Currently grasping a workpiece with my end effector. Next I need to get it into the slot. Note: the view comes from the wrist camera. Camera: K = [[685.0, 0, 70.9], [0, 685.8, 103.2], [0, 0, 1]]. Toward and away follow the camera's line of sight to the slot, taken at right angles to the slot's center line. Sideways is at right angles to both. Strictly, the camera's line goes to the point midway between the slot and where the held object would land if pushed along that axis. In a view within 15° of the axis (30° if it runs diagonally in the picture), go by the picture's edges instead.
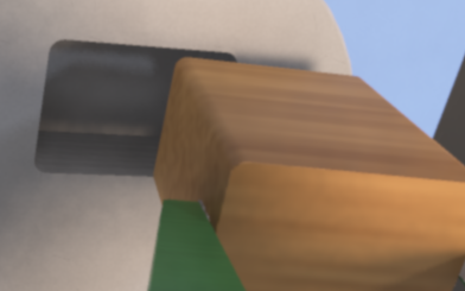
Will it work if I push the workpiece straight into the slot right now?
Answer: No. Tilt the workpiece's tail end 6° right and 6° away from the camera, pivoting on its leading end. Move the workpiece 21 mm left and 19 mm towards the camera. Then guide it straight in.
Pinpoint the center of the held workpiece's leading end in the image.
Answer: (256, 131)
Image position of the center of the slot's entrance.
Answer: (135, 113)
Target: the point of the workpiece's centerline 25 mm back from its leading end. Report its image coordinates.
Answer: (289, 182)
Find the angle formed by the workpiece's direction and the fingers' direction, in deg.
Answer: 0
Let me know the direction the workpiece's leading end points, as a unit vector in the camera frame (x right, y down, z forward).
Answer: [-0.04, -0.40, 0.92]
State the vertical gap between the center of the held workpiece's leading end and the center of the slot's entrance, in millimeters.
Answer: 11
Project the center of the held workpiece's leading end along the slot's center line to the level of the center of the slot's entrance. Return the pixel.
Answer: (238, 113)
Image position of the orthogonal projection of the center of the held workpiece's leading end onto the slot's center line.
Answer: (146, 132)
